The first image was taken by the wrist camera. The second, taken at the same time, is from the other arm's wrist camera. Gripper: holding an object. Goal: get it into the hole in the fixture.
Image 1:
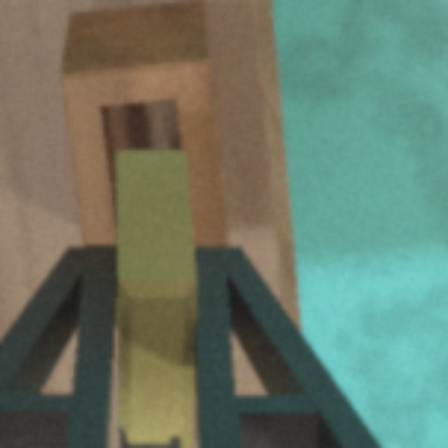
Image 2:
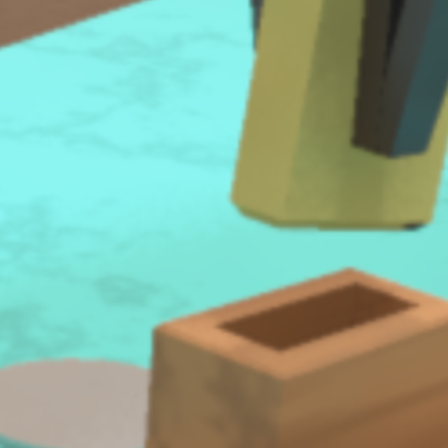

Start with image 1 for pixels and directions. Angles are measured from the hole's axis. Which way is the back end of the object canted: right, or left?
It's canted right.

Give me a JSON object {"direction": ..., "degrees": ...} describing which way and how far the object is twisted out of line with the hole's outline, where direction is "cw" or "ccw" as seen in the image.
{"direction": "cw", "degrees": 7}

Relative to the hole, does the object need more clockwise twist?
No.

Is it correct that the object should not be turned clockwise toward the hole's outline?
Yes

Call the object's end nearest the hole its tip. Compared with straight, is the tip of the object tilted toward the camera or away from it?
The tip is tilted 9° toward the camera.

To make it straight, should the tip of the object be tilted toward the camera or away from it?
The tip should be tilted 9° away from the camera.
